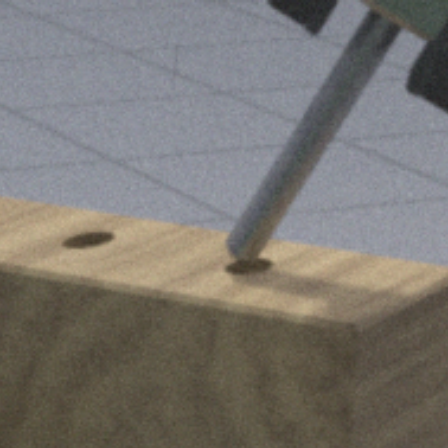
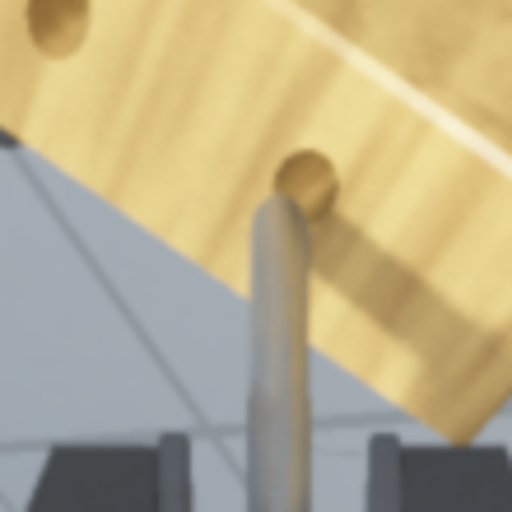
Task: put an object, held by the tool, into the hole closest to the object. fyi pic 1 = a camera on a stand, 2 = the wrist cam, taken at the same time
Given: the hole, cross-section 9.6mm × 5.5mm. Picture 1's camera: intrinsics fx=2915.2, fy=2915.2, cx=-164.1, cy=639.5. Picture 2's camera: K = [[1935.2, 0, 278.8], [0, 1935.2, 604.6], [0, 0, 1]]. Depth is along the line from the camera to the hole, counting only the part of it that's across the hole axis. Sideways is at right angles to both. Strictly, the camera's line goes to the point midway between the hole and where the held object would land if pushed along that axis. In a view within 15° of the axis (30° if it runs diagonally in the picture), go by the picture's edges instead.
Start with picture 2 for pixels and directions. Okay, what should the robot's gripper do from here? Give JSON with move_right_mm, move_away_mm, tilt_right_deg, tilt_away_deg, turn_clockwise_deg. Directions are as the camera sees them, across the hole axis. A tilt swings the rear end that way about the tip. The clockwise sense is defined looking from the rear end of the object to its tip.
{"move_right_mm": -0.4, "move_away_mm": -3.2, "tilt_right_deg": -25, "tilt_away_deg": 15, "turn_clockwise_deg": 22}
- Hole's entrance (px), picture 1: [248, 266]
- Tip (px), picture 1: [238, 253]
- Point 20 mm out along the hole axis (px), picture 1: [256, 115]
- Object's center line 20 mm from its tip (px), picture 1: [320, 122]
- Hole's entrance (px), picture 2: [304, 188]
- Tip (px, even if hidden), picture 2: [279, 229]
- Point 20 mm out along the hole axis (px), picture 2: [182, 349]
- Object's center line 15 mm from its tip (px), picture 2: [279, 362]
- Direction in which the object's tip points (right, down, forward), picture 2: [0.00, -0.81, 0.59]
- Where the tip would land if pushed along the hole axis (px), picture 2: [293, 211]
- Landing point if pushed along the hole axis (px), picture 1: [237, 271]
